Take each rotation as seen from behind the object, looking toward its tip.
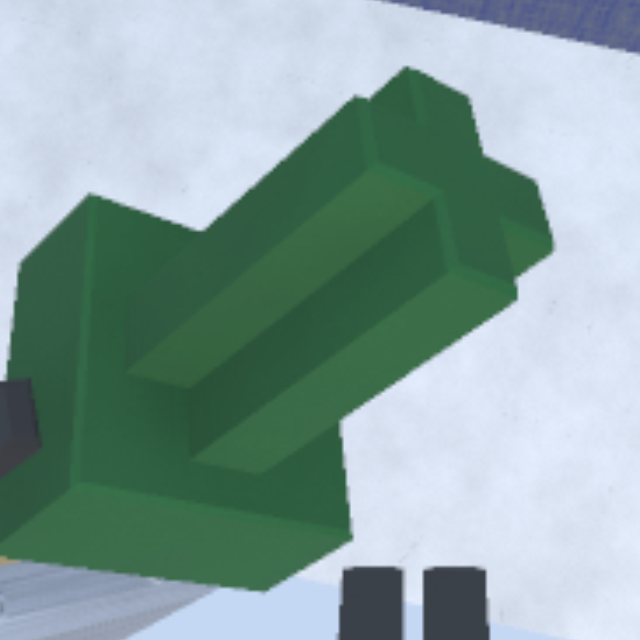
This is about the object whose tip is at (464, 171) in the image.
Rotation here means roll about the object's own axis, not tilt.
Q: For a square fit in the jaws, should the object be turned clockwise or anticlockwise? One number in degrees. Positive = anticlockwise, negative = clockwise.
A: -16
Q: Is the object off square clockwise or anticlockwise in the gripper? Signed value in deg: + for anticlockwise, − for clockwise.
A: 16
